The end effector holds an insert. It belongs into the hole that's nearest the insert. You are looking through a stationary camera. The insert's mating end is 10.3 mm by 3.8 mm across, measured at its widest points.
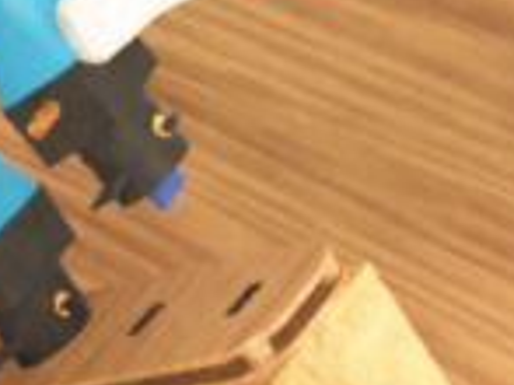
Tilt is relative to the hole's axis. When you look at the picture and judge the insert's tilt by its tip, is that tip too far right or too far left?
The tip is too far right.
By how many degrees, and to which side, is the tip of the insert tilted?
7° to the right
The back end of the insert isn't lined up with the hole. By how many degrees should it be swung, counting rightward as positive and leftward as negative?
+7°
